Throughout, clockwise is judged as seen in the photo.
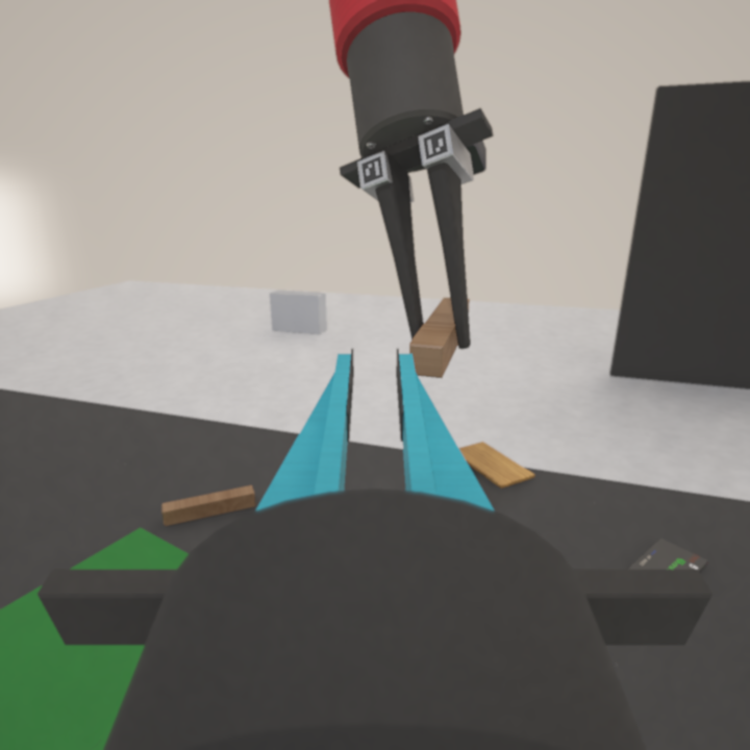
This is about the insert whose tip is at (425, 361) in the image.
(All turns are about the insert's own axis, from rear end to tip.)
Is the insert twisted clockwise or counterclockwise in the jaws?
clockwise
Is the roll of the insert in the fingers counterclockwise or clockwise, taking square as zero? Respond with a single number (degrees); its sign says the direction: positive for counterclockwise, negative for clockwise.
-18
